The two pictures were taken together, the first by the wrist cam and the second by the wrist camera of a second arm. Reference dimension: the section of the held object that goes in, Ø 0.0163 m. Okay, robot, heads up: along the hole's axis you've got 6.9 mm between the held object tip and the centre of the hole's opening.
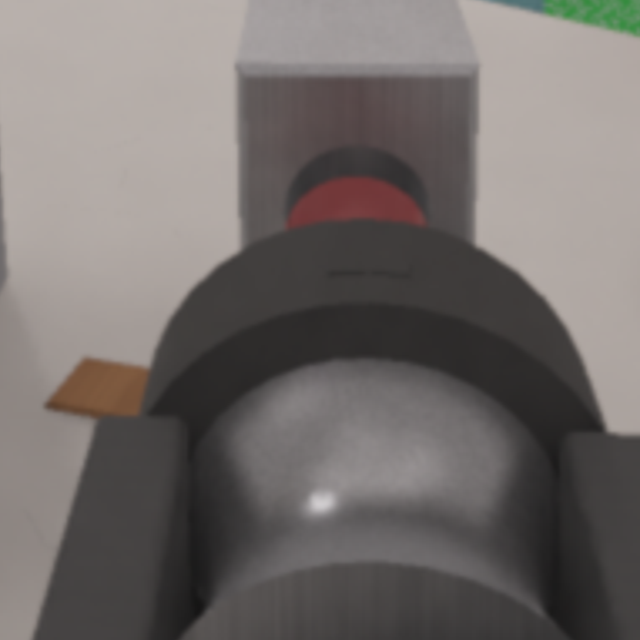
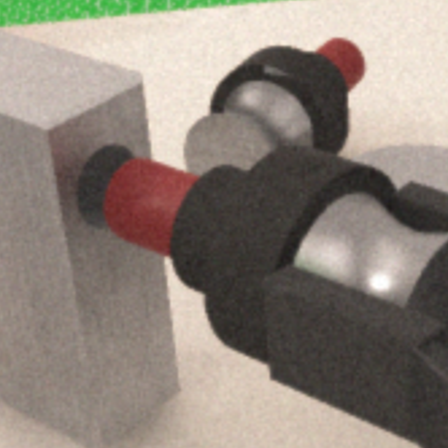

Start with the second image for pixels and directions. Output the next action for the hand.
It's lined up and straight, so guide it straight in.
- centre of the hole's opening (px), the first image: (357, 214)
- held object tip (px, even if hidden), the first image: (356, 242)
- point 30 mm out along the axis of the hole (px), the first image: (363, 344)
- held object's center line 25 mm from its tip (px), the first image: (361, 357)
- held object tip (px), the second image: (132, 198)
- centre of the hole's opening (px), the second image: (108, 187)
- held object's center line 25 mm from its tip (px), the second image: (228, 234)
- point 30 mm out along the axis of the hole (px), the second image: (221, 229)
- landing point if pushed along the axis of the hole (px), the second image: (108, 188)
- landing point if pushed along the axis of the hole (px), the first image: (355, 216)
